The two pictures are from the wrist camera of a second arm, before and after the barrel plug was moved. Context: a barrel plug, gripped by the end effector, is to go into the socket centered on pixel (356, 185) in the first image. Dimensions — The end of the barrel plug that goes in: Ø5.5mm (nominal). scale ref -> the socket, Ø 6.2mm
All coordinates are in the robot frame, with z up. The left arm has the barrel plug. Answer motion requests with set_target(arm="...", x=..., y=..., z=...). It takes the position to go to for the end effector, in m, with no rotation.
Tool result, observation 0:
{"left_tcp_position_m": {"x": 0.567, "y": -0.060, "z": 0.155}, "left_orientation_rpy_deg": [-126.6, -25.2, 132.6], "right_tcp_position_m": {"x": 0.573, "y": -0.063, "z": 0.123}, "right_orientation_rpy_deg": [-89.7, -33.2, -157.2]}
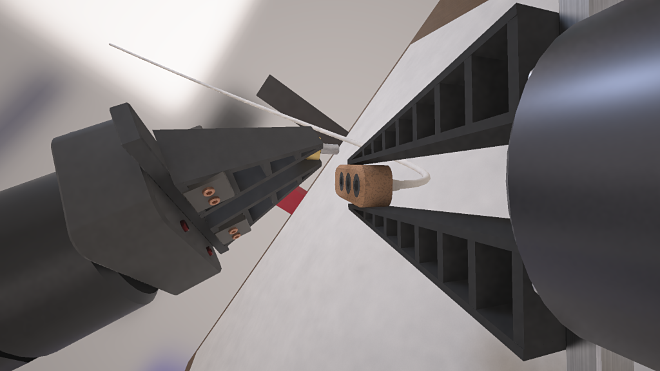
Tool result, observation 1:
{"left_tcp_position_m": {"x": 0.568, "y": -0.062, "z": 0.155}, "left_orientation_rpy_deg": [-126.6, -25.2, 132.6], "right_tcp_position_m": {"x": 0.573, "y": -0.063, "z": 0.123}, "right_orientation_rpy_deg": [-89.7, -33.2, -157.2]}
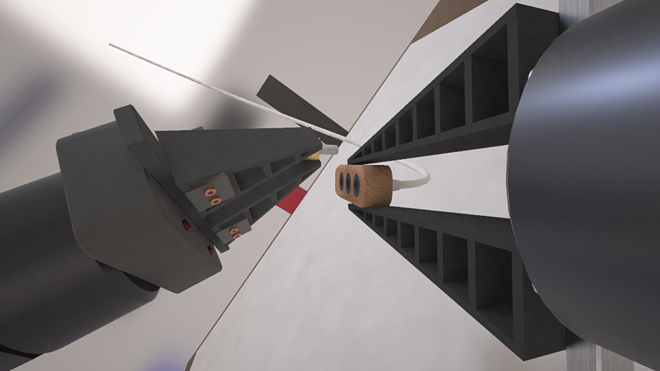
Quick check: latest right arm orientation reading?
[-89.7, -33.2, -157.2]
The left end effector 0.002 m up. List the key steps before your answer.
Now at {"x": 0.568, "y": -0.062, "z": 0.155}
Move by {"x": 0.000, "y": 0.000, "z": 0.002}
x: 0.568 + 0.000 = 0.568
y: -0.062 + 0.000 = -0.062
z: 0.155 + 0.002 = 0.157
Answer: set_target(arm="left", x=0.568, y=-0.062, z=0.157)
